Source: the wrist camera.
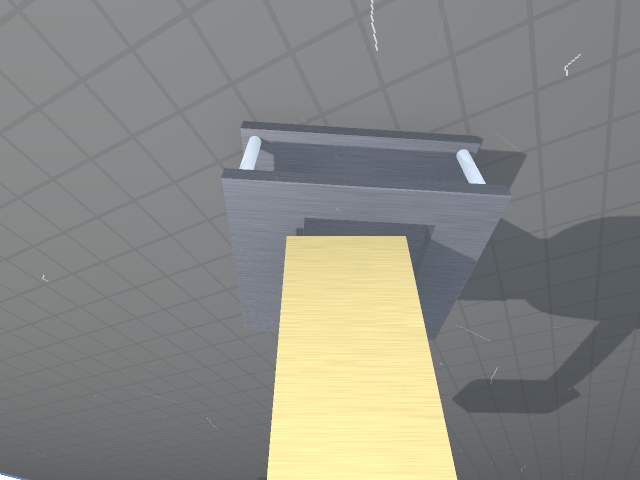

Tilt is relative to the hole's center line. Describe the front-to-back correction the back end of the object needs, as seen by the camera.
Leaning toward the camera

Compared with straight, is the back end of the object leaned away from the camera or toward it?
Away from the camera

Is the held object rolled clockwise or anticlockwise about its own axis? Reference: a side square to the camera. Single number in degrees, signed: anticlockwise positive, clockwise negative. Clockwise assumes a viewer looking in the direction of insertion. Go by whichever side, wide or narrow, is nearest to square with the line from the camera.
-5

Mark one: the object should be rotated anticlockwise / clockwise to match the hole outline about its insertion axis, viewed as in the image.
clockwise

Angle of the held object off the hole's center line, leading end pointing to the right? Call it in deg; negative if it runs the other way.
-1

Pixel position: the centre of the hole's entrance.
(361, 265)

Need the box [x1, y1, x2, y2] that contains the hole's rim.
[301, 217, 435, 303]

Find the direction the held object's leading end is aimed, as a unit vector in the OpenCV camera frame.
[0.00, -0.75, 0.66]

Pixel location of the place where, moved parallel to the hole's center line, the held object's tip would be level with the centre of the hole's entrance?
(343, 264)

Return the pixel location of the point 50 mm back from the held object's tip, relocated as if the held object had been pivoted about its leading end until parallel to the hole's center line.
(347, 395)

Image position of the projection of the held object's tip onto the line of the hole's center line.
(361, 270)

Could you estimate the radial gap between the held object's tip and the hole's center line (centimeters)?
0.73 cm
